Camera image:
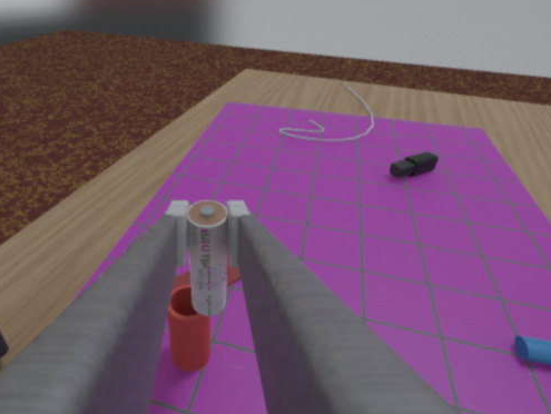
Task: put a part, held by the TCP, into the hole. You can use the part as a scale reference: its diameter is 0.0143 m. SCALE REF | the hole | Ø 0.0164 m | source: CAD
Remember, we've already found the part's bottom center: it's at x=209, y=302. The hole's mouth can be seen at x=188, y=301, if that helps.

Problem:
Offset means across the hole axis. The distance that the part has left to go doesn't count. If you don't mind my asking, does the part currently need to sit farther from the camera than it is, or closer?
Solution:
farther

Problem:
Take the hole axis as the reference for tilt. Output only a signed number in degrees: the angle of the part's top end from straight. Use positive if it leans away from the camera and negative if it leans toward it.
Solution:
-4

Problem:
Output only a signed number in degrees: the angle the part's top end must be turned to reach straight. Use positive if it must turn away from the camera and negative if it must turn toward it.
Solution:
4

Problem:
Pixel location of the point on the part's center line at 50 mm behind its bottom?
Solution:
x=207, y=212

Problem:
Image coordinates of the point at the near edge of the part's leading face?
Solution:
x=209, y=316

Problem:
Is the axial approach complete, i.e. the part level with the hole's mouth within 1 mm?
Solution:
no

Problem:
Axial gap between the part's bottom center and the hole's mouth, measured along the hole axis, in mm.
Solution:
9 mm

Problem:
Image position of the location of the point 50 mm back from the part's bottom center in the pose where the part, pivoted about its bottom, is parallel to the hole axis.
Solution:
x=208, y=206

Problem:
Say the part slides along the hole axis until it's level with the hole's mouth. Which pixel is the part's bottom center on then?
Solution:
x=209, y=315
